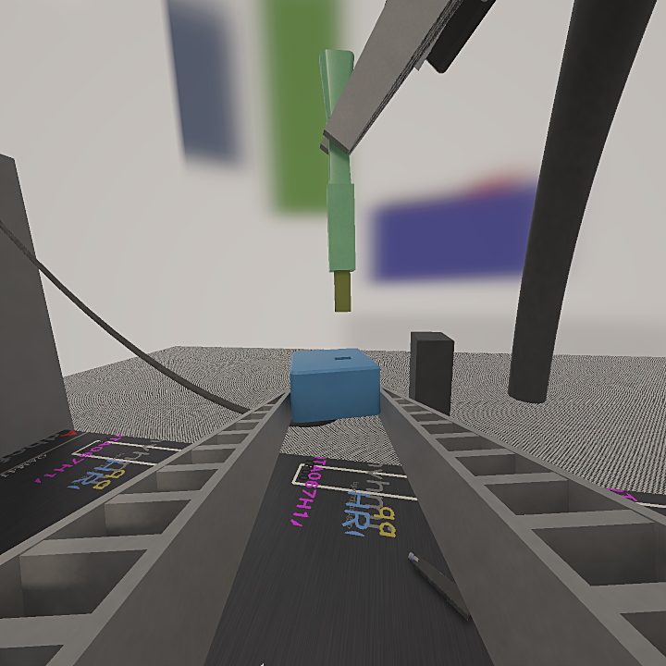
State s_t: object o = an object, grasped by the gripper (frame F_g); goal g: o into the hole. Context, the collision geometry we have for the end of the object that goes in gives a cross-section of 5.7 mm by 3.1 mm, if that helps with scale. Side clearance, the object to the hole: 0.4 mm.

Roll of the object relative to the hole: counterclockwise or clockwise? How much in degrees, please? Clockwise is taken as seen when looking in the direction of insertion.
Unclear from this view: somewhere between 11 deg clockwise and 20 deg counterclockwise. A closer look or another angle would help.

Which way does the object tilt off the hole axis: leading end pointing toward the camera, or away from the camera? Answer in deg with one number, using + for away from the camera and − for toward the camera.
0

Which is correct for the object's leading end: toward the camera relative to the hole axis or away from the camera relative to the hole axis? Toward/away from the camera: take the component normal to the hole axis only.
Toward

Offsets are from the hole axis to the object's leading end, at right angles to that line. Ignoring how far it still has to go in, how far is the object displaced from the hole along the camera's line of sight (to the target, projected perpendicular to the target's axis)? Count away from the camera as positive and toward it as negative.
-3 mm

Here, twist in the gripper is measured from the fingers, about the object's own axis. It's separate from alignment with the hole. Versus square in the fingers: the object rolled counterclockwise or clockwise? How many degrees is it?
Hard to tell from this view: probably between 28 deg clockwise and 3 deg counterclockwise. A closer look or another angle would help.

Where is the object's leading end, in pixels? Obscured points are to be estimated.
x=342, y=311

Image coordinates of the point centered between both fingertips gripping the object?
x=333, y=149

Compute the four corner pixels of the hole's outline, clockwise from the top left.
x=333, y=357, x=349, y=356, x=351, y=359, x=335, y=360

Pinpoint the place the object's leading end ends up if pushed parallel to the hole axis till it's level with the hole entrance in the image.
x=344, y=360

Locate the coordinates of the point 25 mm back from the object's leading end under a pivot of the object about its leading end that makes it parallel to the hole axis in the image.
x=341, y=241
